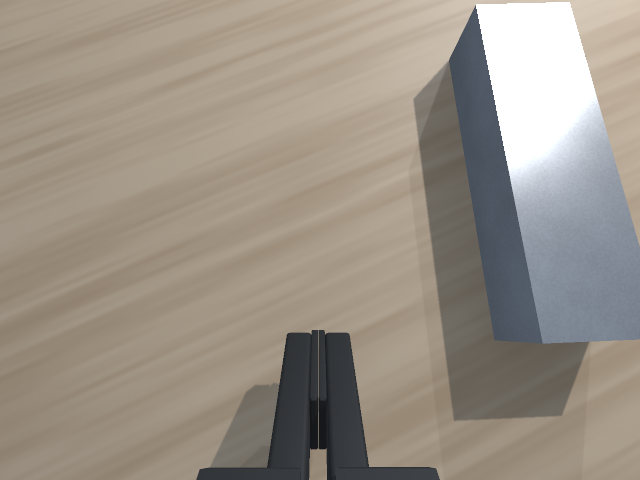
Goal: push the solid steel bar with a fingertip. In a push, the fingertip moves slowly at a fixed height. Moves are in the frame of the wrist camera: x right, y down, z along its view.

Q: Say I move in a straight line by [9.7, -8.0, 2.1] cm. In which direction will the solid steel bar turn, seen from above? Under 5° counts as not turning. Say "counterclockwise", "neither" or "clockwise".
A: neither

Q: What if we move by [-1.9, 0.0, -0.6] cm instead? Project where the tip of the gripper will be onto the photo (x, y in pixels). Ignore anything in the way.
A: [256, 357]

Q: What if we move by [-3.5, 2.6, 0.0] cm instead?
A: [208, 430]
